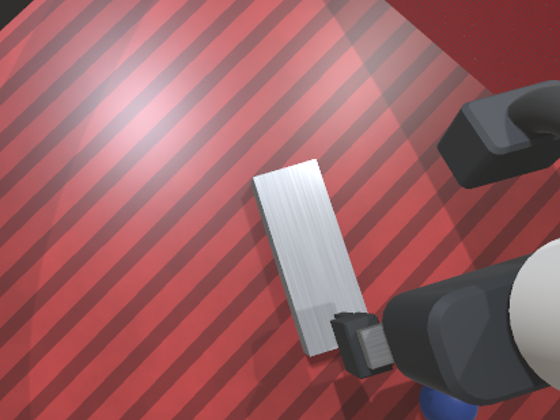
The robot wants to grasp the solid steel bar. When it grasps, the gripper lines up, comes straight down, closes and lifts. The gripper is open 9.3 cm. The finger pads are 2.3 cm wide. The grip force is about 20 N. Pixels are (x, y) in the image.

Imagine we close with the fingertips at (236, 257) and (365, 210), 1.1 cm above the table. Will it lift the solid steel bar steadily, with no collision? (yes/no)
yes
